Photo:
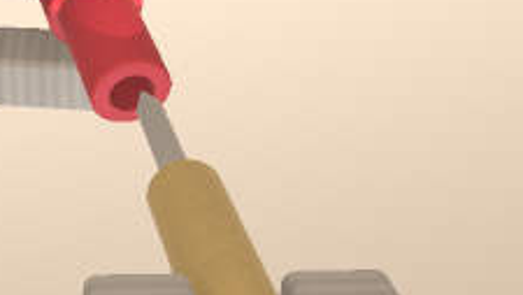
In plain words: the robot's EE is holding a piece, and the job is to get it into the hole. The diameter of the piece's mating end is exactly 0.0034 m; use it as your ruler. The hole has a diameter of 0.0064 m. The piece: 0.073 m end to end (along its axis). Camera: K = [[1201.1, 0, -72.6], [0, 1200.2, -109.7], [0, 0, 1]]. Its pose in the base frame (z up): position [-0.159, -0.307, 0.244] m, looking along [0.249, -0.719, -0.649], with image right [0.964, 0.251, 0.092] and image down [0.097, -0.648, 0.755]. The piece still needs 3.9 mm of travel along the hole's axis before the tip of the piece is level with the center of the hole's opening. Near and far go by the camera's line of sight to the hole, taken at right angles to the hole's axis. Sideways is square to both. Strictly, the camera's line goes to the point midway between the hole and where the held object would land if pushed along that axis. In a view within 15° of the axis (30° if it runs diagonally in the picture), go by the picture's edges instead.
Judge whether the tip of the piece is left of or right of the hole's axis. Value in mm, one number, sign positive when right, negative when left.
1.3
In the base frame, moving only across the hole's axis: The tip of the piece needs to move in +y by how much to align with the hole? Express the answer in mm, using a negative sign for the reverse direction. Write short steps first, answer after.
Move right ≈ -1.3 mm, along [0.82, 0.56, -0.16]
Move away from the camera ≈ 3.4 mm, along [0.58, -0.78, 0.23]
y: -1.3 × 0.56 + 3.4 × -0.78 = -3.4 mm
=> -3.4
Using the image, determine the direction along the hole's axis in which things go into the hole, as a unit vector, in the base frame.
[0.00, -0.28, -0.96]
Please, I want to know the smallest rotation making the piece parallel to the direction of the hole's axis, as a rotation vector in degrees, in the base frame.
[16, 11, -3]
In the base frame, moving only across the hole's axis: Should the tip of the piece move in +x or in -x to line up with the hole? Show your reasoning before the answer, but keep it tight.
Move right ≈ -1.3 mm, along [0.82, 0.56, -0.16]
Move away from the camera ≈ 3.4 mm, along [0.58, -0.78, 0.23]
x: -1.3 × 0.82 + 3.4 × 0.58 = 0.9 mm
=> +x
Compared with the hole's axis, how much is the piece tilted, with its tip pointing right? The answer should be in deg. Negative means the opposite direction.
1
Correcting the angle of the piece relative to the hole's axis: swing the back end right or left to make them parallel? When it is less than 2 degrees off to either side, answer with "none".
none
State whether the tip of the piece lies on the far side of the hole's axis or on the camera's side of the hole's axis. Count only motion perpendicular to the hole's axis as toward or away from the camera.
camera's side
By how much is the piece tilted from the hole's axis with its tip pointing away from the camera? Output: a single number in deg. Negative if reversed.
20
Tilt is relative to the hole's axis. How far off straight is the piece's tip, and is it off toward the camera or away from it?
20°, away from the camera
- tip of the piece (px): (142, 92)
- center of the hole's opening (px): (131, 93)
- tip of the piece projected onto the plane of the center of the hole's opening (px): (133, 73)
